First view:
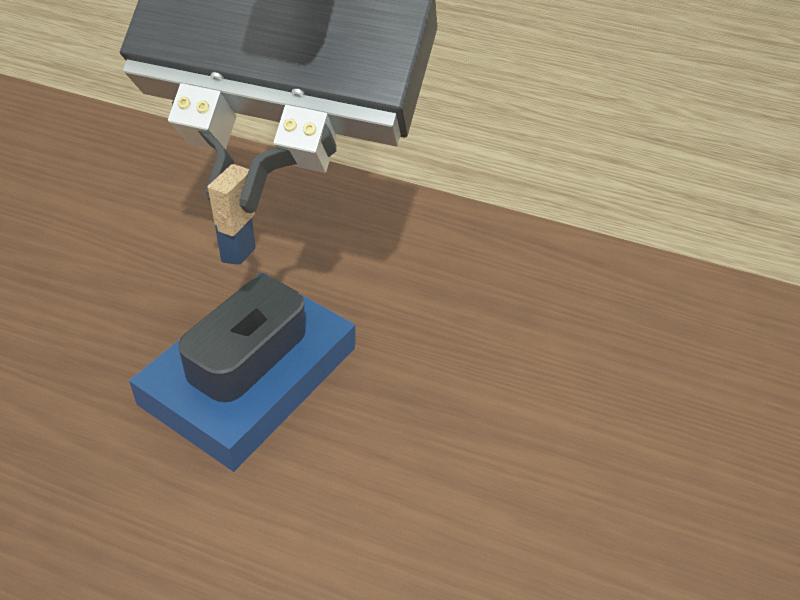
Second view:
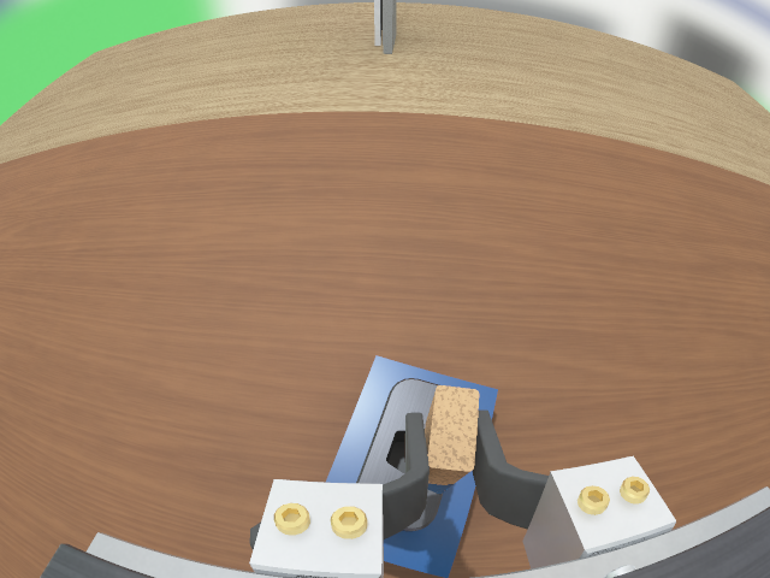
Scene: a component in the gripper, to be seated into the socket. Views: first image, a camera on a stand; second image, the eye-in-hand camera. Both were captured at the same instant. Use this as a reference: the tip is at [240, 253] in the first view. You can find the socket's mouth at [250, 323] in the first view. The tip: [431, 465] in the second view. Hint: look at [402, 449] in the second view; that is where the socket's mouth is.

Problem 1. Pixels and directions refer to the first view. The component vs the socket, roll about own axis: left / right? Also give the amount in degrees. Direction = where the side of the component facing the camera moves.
9.3° right
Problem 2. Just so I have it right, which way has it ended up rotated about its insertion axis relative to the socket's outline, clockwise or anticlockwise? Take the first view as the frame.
Anticlockwise
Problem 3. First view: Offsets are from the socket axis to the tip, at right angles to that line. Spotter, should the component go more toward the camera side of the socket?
Yes
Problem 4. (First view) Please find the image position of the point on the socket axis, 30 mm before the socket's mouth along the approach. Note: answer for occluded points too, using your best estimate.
[244, 274]
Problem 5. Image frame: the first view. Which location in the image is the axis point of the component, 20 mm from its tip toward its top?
[234, 216]
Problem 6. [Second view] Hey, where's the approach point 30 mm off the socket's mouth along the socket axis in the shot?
[405, 426]
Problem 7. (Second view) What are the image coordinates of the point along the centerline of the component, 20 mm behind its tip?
[441, 449]
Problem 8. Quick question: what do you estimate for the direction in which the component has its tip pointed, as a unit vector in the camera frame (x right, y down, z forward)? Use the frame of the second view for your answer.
[-0.01, 0.61, 0.79]
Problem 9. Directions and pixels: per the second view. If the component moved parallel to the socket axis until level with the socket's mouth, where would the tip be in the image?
[422, 479]
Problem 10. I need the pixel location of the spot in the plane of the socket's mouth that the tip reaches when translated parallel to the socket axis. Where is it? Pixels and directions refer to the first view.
[246, 301]
